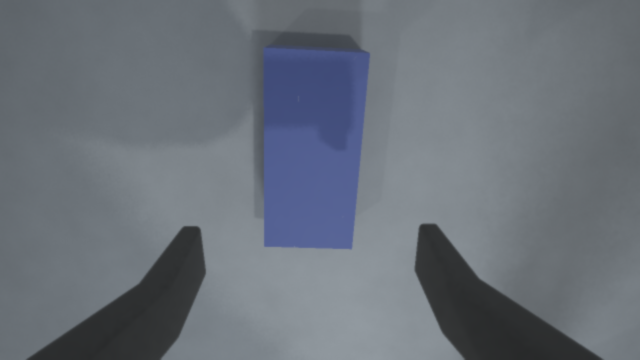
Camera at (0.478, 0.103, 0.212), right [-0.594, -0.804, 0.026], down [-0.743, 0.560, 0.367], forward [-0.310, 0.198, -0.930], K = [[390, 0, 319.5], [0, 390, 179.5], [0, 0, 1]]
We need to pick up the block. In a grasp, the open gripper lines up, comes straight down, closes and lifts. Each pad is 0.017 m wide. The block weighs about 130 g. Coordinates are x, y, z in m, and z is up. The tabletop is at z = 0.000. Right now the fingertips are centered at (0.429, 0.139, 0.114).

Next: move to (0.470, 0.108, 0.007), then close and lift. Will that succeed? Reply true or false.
true
